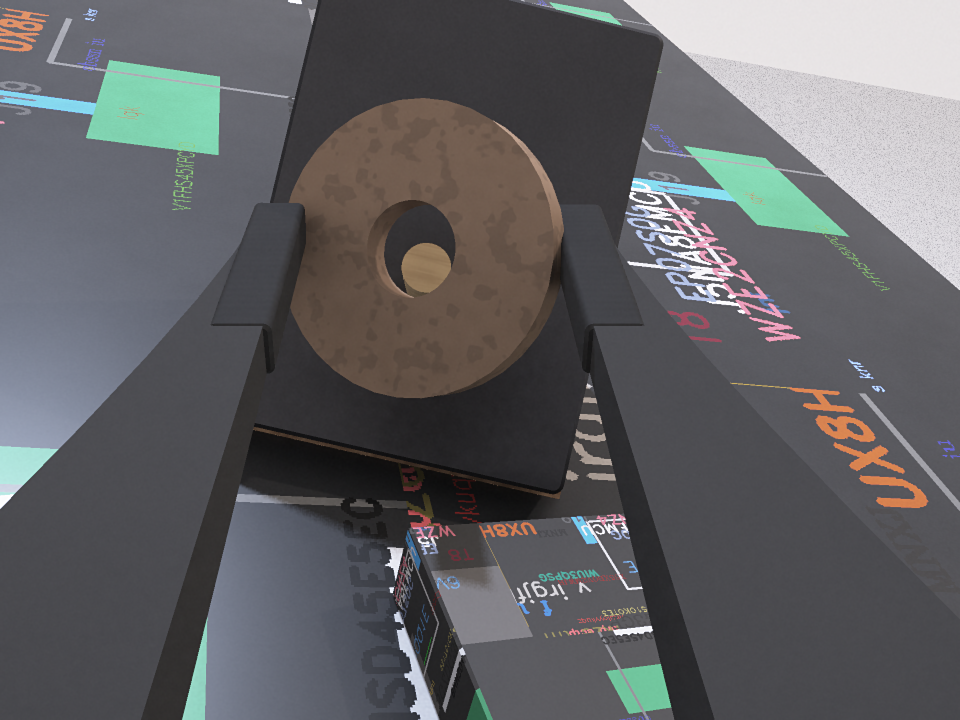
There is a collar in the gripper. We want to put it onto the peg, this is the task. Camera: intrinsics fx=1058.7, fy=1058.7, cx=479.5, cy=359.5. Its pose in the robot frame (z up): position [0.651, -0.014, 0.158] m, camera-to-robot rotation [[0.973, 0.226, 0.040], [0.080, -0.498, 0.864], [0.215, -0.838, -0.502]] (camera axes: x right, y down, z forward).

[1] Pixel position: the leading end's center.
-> (426, 252)
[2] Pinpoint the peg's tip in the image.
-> (426, 267)
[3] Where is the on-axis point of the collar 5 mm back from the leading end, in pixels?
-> (414, 249)
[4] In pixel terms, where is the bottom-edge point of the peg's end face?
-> (426, 292)
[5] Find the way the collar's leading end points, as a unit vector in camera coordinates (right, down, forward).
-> [0.35, -0.02, 0.93]
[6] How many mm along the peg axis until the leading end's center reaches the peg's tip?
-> Hard to tell when looking along the axis: about 19 to 41 mm. A look from the side would help.
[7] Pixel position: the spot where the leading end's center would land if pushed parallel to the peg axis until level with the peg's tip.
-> (427, 275)
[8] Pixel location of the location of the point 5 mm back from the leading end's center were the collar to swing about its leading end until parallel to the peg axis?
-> (426, 248)
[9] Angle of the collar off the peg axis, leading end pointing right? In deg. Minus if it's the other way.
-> 24
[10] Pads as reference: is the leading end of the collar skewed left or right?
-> right
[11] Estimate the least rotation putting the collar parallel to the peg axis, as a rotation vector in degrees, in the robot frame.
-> [-8, 12, 19]
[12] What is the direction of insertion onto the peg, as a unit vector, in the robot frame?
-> [0.00, 0.84, -0.53]
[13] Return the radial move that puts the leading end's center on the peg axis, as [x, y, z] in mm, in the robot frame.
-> [-0.5, 0.8, 1.2]
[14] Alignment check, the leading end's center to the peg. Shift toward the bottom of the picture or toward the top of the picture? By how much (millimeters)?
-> up, 1.5 mm
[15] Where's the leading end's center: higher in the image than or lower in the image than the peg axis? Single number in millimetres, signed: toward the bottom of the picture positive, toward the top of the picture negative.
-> 1.5
